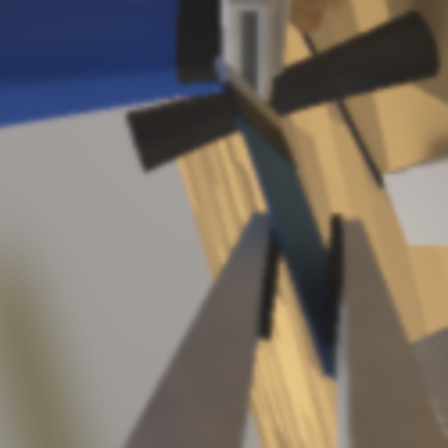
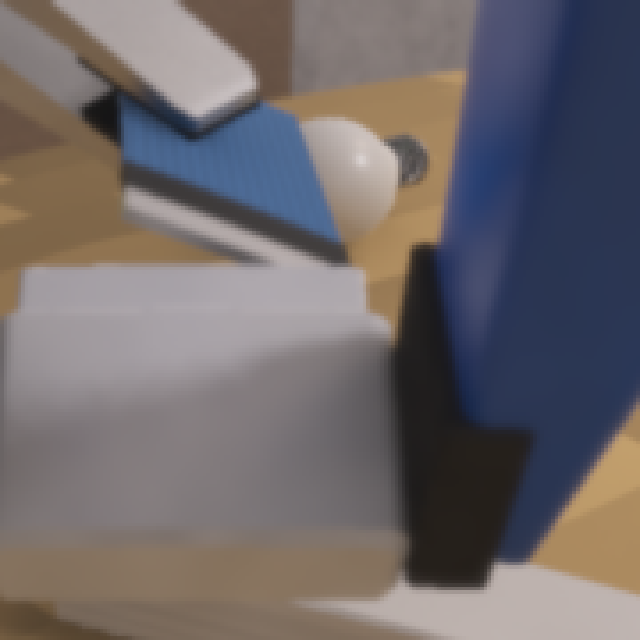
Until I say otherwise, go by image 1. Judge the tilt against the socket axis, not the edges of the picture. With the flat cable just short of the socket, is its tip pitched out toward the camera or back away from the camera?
Back away from the camera
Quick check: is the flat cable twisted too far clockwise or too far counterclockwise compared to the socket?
counterclockwise
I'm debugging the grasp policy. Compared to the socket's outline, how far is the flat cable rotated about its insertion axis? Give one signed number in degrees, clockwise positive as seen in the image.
-24.7°
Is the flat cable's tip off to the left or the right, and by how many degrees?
The left, 22.5°
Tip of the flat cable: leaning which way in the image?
Left
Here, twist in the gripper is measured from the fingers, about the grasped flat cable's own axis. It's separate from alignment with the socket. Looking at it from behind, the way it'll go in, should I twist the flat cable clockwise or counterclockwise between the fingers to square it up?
clockwise
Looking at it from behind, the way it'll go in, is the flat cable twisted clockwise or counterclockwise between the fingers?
counterclockwise
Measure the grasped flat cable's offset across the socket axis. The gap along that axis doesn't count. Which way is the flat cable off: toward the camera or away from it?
Away from the camera, 3.9 mm.
